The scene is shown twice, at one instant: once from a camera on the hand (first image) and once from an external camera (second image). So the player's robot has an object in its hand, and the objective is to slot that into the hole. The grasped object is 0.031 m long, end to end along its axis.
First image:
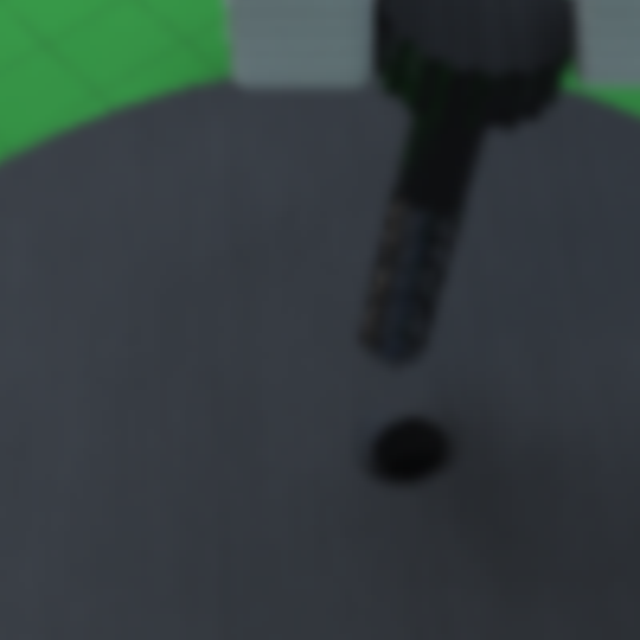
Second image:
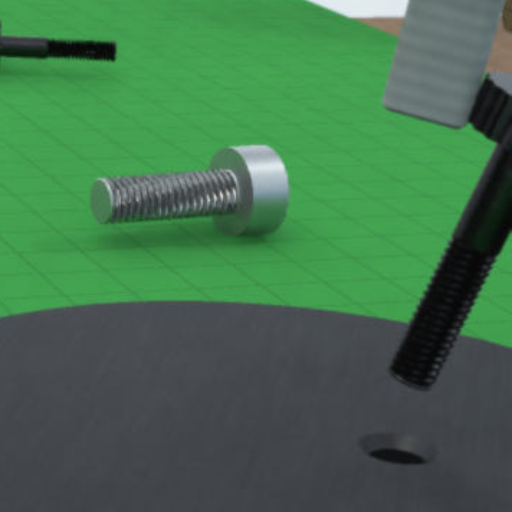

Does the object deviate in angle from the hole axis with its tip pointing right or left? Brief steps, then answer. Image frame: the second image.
Tip at [409, 378]
20 mm back along its center line: [497, 200]
If it were straight, that would be at [431, 182]
The difference has a component of 67.7 px right
At about 10.84 px/mm, that's 67.7 / 10.84 = 6.2 mm
Its back end leans asin(6.2 / 20) = 18° that way, so its tip points left
=> left
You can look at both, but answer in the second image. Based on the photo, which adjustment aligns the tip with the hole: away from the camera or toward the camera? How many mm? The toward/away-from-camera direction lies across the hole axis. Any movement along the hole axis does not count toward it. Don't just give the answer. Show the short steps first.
The second image: tip at [409, 378], hole at [398, 448]
The first image: tip at [392, 340], hole at [407, 438]
Let g be the gap along the axis, d the offset away from the second image's camera, and s the offset to the right in the second image
s ≈ 0.3 mm
In the second image it looks 6.9 mm out along the axis: 0.93 g + 0.36 d = 6.9
In the first image it looks 6.7 mm out along the axis: 0.59 g + 0.8 d - 0.07 s = 6.7
Solving: g = 5.8 mm, d = 4.1 mm
=> toward, 4.1 mm
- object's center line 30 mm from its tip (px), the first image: [477, 13]
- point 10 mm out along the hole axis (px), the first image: [385, 350]
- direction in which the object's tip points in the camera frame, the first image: [-0.16, 0.69, 0.71]
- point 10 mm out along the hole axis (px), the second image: [409, 351]
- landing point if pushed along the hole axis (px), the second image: [402, 433]
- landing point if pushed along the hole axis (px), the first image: [404, 391]
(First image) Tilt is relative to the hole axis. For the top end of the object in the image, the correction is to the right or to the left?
left
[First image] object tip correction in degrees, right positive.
18
